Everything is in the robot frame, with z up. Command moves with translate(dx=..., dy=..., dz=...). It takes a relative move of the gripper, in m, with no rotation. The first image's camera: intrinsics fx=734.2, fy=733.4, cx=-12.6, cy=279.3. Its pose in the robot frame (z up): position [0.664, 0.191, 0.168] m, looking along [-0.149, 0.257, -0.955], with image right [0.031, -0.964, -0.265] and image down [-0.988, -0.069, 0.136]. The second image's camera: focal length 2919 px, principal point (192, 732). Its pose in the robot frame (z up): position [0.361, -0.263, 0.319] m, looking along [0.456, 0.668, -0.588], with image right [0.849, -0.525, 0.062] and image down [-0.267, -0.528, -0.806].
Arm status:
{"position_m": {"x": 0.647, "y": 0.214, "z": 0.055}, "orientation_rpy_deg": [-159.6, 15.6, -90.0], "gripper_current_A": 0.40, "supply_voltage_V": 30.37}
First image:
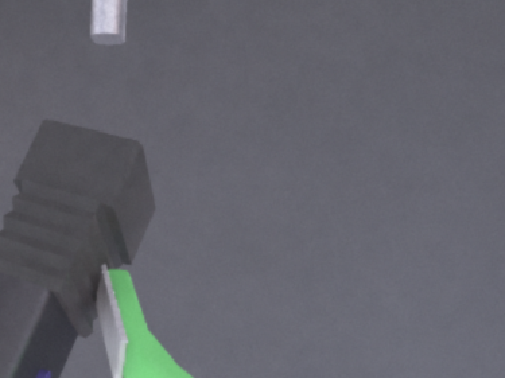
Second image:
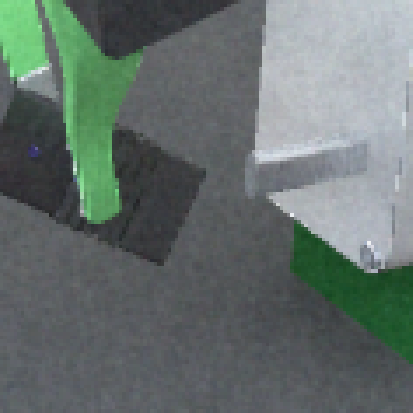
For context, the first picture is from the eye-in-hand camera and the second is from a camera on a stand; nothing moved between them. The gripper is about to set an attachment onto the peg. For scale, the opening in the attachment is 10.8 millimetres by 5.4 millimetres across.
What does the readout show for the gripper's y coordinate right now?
0.214 m

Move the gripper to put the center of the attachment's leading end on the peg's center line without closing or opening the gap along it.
translate(dx=0.000, dy=0.000, dz=0.004)
